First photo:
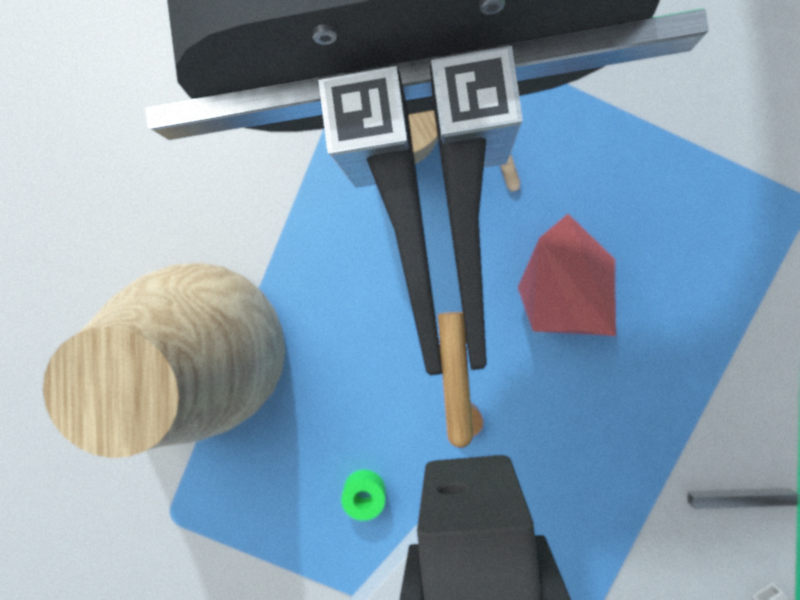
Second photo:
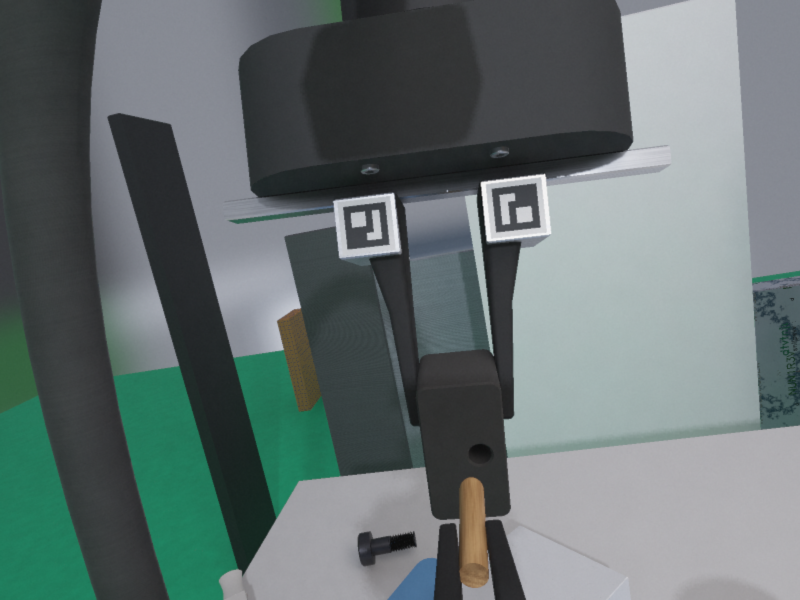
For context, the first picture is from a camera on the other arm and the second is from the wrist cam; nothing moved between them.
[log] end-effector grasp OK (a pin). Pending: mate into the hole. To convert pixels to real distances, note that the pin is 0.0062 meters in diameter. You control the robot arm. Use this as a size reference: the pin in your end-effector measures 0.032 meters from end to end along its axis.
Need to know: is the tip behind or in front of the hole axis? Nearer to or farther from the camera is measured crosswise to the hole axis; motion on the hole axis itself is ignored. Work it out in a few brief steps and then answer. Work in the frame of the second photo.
The second photo: tip at (471, 483), hole at (480, 455)
The first photo: tip at (461, 446), hole at (452, 488)
Let g be the gap along the axis, d the offset away from the second photo's camera, and s the offset to the right in the second photo
s ≈ -3.1 mm
In the second photo it looks 6.9 mm out along the axis: 0.56 g + 0.83 d + 0.01 s = 6.9
In the first photo it looks 9.0 mm out along the axis: 0.93 g + 0.36 d + 0.01 s = 9.0
Solving: g = 8.8 mm, d = 2.4 mm
Answer: behind
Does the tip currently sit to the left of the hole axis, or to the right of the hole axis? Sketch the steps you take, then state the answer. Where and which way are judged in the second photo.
Tip at (471, 483), hole at (480, 455)
Gap along the axis ≈ 8.8 mm
Pushed straight in, it lands at (469, 463)
Its miss has a component of 11.0 px to the left
Scale that way ≈ 3.59 px/mm
Offset = 11.0 / 3.59 = 3.1 mm
Answer: left
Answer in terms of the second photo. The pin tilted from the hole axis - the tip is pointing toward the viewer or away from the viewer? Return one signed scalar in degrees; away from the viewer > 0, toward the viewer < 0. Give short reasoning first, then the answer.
Tip at (471, 483)
30 mm back along its center line: (473, 567)
If it were straight, that would be at (478, 573)
The difference has a component of 6.0 px toward the viewer
At about 3.81 px/mm, that's 6.0 / 3.81 = 1.6 mm
Its rear end leans asin(1.6 / 30) = 3° that way, so its tip points away from the viewer
Answer: 3
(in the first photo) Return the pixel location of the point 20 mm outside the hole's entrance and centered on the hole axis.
(443, 403)
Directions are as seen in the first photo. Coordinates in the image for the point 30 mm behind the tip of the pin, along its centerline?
(451, 322)
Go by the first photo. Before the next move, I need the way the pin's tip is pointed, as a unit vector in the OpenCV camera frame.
[0.08, 0.99, 0.08]
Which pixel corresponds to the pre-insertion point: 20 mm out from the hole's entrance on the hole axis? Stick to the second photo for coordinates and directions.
(485, 503)
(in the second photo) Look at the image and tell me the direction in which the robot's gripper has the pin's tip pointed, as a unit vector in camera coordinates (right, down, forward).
[0.10, -0.26, 0.96]
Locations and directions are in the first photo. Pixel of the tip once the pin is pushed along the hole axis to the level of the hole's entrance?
(465, 483)
